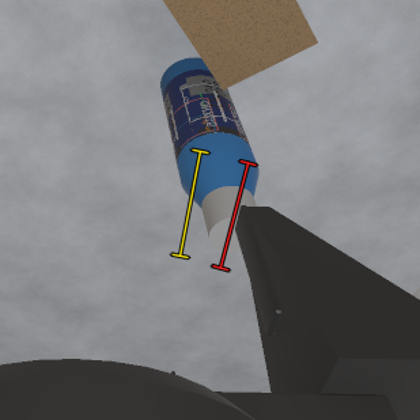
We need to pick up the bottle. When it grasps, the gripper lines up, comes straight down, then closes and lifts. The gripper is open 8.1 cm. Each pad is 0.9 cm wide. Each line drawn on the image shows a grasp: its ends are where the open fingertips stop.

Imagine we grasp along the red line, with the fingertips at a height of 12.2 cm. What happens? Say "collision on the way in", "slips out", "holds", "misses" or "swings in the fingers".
holds
